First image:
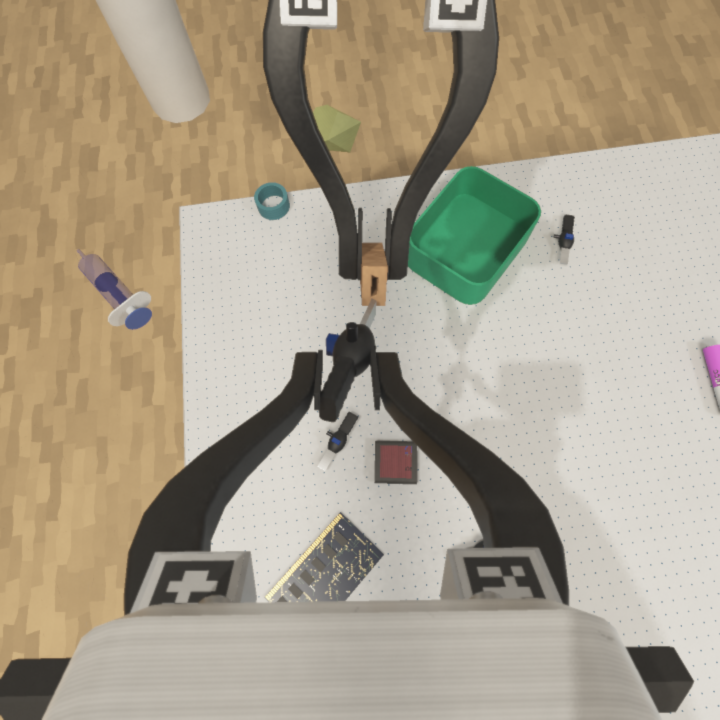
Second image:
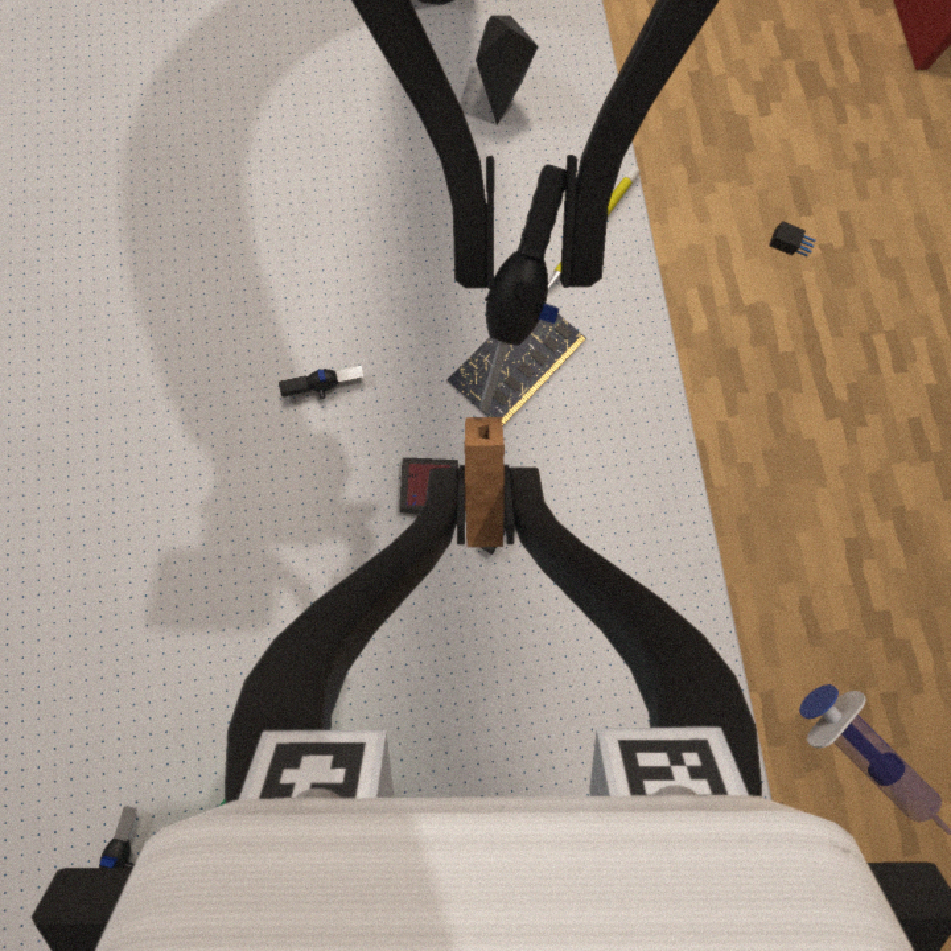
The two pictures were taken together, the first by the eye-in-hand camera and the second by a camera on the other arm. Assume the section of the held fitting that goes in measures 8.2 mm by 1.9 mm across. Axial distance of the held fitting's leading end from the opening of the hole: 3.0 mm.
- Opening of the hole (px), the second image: (483, 430)
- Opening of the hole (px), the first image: (374, 286)
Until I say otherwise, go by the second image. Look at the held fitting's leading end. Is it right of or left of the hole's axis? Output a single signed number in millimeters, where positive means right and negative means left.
0.0
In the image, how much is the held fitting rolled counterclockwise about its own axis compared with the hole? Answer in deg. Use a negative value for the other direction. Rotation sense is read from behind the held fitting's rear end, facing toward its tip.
0.0
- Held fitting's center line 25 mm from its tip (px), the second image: (512, 312)
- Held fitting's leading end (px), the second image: (483, 408)
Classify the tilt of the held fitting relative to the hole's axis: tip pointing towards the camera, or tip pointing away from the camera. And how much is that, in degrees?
9.8 deg towards
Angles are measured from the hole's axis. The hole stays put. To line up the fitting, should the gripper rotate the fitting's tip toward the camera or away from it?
Rotate the tip 9.8° away from the camera.
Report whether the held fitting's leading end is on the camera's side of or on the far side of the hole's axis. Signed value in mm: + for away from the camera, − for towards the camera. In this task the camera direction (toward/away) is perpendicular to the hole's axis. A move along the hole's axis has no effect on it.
7.3
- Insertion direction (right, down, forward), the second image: [0.01, 0.88, 0.48]
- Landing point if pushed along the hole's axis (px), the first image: (373, 303)
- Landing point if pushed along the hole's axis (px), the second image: (483, 419)
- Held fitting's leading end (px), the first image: (374, 306)
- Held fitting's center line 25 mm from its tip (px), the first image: (356, 345)
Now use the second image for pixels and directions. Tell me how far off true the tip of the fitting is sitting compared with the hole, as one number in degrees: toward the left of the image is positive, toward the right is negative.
16.9°
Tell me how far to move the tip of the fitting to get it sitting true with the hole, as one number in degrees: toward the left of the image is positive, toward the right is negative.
-16.9°
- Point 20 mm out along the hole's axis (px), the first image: (377, 308)
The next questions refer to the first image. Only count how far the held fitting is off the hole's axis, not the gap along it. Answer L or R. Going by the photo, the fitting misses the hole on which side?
L
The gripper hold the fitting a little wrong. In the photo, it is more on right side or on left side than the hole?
Left side
